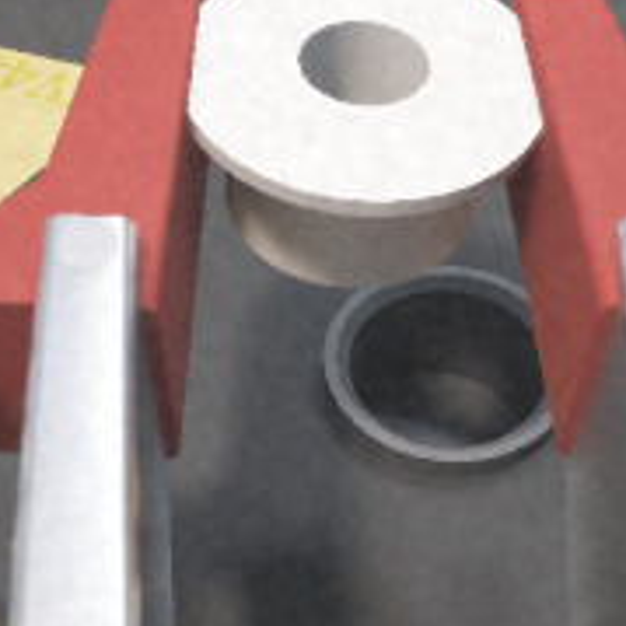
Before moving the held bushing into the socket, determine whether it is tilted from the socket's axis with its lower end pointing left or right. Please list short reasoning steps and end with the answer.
Lower end at (350, 190)
10 mm back along its center line: (358, 120)
If it were straight, that would be at (353, 115)
The difference has a component of 5.5 px right
At about 10.07 px/mm, that's 5.5 / 10.07 = 0.5 mm
Its top leans asin(0.5 / 10) = 3° that way, so its lower end points left
So: Left
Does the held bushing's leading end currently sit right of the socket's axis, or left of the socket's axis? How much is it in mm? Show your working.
Lower end at (350, 190), socket at (450, 356)
Gap along the axis ≈ 39.6 mm
Pushed straight in, it lands at (340, 411)
Its miss has a component of 102.9 px left
Scale that way ≈ 7.43 px/mm
Offset = 102.9 / 7.43 = 13.8 mm
So: Left, 13.8 mm
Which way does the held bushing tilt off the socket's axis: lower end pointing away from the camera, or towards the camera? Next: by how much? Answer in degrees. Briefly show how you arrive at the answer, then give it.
If it were straight, the held bushing would be seen about 48° from end-on
It's seen about 43° from end-on
Its top leans 48 - 43 = 5° towards the camera, so its lower end points away from the camera
So: Away, 5 degrees
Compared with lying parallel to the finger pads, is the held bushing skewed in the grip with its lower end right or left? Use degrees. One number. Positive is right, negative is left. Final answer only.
-3
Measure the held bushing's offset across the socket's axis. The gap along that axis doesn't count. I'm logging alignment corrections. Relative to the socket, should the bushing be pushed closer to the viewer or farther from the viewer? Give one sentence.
It should be pushed farther from the viewer.
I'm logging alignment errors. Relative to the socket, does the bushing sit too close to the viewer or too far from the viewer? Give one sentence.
It sits too close to the viewer.
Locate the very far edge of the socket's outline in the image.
(454, 283)
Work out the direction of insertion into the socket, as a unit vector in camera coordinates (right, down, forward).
[0.00, 0.79, 0.61]
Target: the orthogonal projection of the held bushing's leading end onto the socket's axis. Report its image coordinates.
(482, 134)
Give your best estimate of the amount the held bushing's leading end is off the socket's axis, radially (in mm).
17.9 mm
